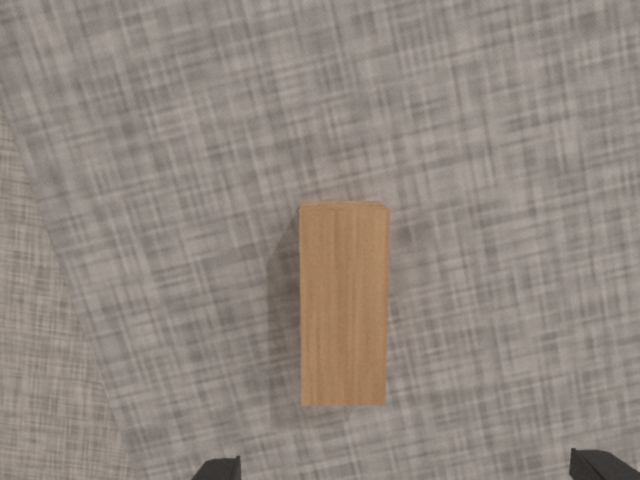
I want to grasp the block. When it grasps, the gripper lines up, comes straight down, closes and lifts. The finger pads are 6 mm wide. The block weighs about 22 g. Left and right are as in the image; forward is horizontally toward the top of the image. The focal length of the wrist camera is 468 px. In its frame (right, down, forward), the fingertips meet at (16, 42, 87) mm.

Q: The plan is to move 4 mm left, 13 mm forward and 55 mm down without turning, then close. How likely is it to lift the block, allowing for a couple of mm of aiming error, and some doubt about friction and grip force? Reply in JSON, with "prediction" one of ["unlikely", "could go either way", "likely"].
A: {"prediction": "could go either way"}
